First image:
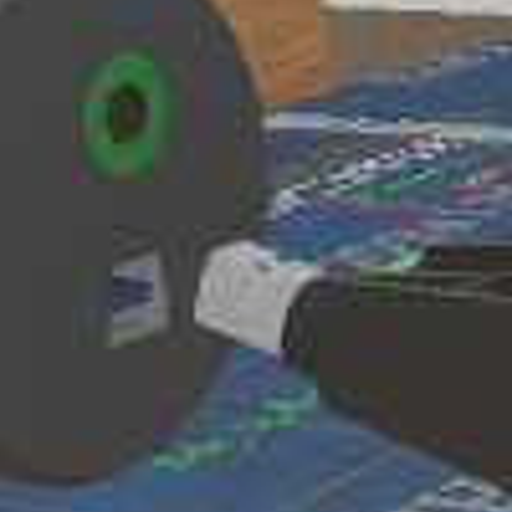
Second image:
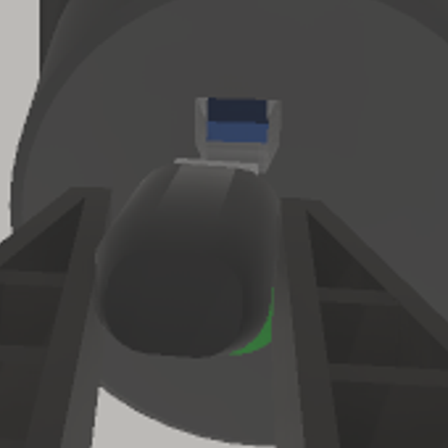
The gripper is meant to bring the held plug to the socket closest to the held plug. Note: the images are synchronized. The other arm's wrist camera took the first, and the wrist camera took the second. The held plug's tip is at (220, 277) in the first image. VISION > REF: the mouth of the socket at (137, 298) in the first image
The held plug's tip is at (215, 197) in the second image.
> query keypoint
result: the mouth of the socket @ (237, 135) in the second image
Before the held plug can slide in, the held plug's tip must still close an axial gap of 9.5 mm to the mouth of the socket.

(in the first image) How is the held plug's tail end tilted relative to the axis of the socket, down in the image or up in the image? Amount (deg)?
13 degrees down

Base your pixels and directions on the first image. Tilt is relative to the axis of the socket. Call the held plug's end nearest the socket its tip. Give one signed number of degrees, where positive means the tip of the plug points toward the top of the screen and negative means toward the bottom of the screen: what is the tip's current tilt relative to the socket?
13

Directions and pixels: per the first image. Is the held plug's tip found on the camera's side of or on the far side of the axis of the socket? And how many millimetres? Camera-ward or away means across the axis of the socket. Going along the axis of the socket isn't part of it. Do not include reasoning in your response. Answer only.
1.2 mm to the far side

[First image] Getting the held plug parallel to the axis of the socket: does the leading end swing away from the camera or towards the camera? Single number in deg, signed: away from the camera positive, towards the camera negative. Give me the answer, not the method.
+8

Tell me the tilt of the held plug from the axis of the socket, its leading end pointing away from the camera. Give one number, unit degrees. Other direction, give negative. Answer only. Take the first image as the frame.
-8
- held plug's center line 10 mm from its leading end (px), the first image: (301, 310)
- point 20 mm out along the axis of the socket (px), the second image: (238, 221)
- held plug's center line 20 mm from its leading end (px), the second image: (199, 239)
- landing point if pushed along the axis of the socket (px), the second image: (216, 158)
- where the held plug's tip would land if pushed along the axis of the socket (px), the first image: (149, 269)

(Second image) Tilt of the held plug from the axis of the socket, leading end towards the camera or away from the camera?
away

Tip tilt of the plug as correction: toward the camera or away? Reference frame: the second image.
As correction, the tip should be tilted 15° toward the camera.
